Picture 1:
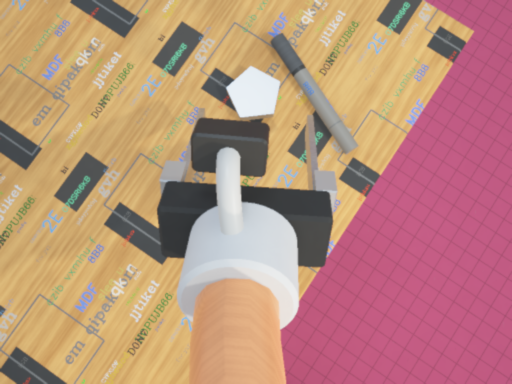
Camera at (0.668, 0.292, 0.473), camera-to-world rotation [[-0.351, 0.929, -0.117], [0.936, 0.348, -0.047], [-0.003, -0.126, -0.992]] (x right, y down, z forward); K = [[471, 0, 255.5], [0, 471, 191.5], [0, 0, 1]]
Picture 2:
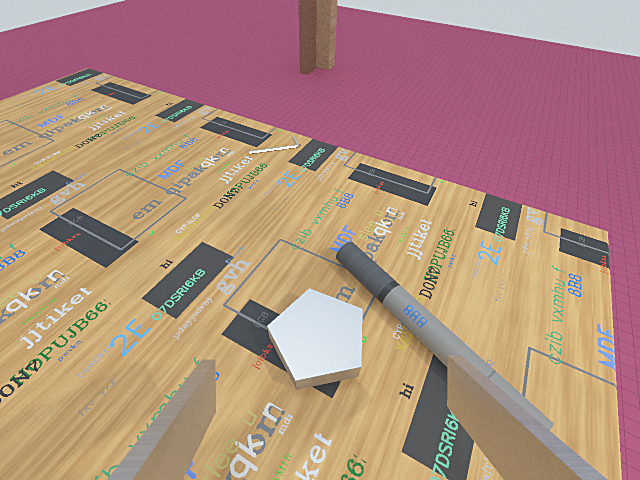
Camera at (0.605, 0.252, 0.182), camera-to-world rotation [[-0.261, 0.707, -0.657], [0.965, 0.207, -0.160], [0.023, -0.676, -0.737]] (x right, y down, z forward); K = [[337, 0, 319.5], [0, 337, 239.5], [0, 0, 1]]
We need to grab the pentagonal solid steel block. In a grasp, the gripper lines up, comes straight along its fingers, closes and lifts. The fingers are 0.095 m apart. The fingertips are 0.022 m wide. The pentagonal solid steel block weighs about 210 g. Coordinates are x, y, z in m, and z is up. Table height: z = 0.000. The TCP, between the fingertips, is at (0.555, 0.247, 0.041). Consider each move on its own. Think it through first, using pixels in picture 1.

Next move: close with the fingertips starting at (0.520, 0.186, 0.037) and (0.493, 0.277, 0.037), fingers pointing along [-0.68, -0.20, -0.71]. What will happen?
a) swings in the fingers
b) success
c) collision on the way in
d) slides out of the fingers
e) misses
Open fingertips: (208, 68) and (306, 75)
Their height above the table: 0.037 m
Way in: clear.
Between the pads: nothing. They close 0.022 m to the side of it.
Answer: e

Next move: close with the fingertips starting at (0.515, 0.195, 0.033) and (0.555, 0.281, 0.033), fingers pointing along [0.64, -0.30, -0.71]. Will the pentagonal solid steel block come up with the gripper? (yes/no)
Open fingertips: (219, 67) and (288, 136)
Their height above the table: 0.033 m
Way in: clear.
Between the pads: nothing. They close 0.017 m short of it.
Answer: no

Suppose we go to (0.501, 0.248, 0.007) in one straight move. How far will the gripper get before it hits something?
Path of the gripper's tip: (255, 121) to (275, 83)
Height above the table: 0.041 m to 0.007 m
After 0.039 m, a finger hits the marker at (319, 110).
Answer: About 0.039 m
